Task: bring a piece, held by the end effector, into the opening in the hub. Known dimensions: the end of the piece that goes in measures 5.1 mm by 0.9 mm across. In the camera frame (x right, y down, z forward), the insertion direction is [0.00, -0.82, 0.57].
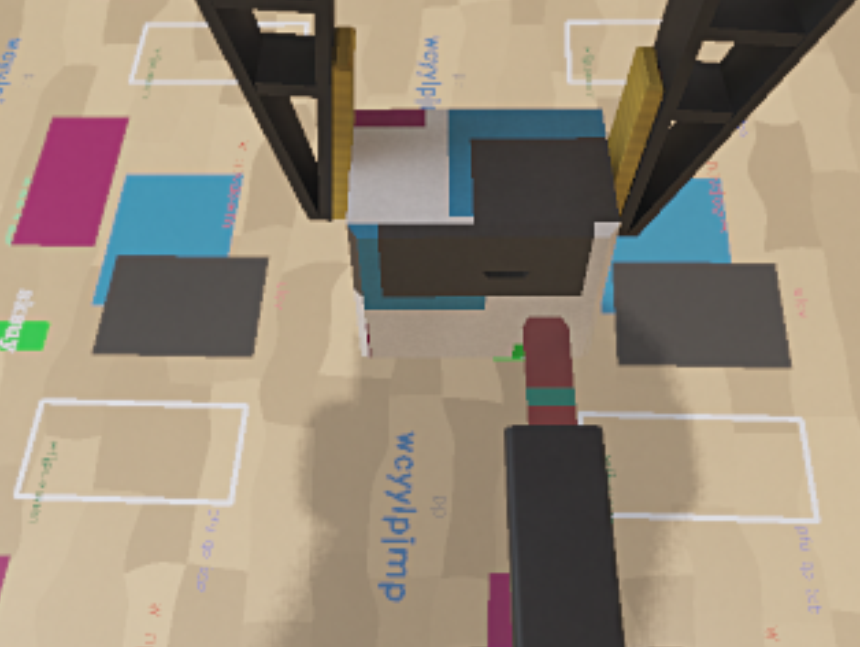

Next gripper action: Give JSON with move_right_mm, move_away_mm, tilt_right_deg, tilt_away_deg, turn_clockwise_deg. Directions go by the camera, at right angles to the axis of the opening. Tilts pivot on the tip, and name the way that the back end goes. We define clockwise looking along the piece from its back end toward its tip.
{"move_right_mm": -4.0, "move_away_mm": 4.9, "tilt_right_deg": 1, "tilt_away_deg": -4, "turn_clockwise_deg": 0}
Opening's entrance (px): (506, 274)
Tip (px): (544, 318)
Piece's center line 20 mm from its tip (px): (556, 488)
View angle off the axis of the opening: 51°
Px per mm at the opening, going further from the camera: 5.2
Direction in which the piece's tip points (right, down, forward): [0.00, -0.86, 0.50]
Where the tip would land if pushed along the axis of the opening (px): (537, 245)
